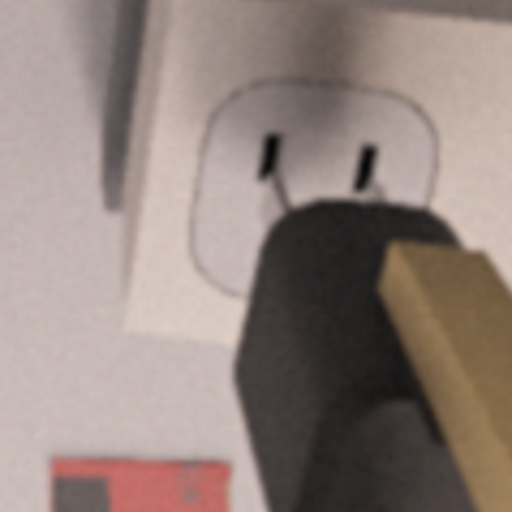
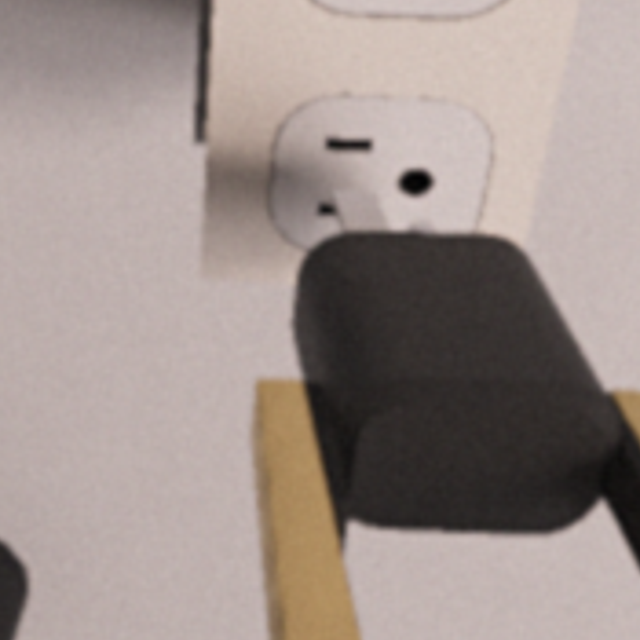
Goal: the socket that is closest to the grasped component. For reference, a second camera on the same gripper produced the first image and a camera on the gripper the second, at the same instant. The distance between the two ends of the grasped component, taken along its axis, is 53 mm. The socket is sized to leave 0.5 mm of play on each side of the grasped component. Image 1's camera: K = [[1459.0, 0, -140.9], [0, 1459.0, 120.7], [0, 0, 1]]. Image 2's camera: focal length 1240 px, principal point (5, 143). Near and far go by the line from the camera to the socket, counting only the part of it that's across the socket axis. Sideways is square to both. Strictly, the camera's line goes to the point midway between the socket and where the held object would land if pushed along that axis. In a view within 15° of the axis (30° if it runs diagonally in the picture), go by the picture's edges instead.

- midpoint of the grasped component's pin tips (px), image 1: (310, 231)
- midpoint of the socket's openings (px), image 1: (310, 197)
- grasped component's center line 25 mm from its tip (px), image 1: (354, 345)
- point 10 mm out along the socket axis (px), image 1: (320, 228)
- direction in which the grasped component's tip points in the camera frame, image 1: [0.07, -0.45, 0.89]
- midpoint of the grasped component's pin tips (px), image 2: (382, 231)
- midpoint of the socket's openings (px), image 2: (377, 180)
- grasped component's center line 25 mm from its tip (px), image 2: (419, 326)
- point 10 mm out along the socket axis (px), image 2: (382, 216)
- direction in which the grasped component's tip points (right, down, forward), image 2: [0.07, -0.45, 0.89]
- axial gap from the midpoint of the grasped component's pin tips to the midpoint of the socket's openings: 11.6 mm
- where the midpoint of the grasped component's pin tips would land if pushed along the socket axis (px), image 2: (376, 188)
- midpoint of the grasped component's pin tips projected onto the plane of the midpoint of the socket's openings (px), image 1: (299, 196)
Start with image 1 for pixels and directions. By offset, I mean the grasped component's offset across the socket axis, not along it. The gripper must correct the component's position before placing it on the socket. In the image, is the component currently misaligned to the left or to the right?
To the left
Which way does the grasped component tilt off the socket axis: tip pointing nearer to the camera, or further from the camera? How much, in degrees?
nearer, 7.6°
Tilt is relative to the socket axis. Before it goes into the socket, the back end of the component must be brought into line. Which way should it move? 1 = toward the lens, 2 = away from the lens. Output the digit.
1
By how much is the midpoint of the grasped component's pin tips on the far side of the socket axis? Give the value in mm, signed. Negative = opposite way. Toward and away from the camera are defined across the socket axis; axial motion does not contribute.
-0.7
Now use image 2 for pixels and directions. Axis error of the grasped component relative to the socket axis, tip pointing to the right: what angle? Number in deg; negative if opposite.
-6.9
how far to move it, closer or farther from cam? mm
closer, 1.5 mm
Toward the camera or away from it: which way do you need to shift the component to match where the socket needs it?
Toward
